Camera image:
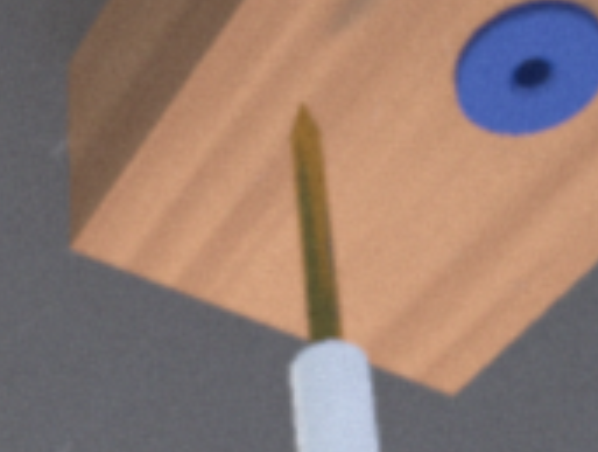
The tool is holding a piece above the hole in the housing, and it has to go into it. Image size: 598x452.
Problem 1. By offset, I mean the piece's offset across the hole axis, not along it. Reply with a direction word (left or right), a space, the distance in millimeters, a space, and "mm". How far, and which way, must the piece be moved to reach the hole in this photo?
right 26 mm
